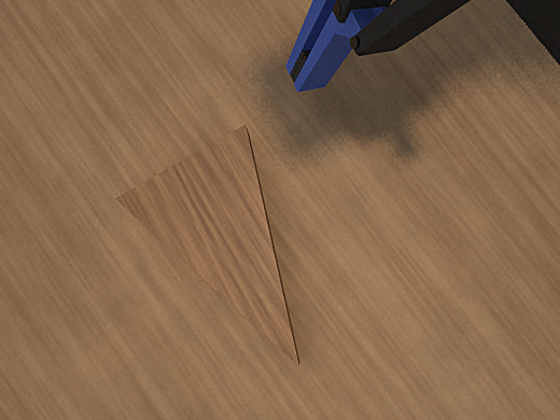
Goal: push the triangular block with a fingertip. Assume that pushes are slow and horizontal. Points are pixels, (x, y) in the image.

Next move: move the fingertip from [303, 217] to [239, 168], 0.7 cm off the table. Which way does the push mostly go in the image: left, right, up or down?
left

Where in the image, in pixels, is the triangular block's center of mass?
[221, 229]

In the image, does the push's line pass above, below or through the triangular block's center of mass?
Above it

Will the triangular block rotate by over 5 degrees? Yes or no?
Yes
